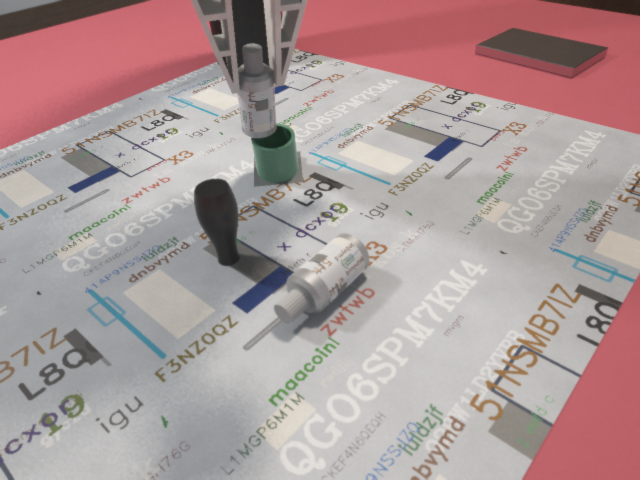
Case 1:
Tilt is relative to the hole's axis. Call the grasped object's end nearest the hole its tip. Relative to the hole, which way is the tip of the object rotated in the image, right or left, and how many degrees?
Left, 4 degrees
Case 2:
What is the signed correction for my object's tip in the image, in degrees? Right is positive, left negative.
4°
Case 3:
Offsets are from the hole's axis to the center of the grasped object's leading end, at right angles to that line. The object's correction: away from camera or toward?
Toward the camera.
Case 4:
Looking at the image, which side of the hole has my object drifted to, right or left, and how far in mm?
Left, 7.4 mm
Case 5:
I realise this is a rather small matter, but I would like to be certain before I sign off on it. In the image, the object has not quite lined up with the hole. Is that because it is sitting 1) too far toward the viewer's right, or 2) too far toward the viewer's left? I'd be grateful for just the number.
2
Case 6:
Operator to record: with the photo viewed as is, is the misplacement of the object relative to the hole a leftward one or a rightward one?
Leftward
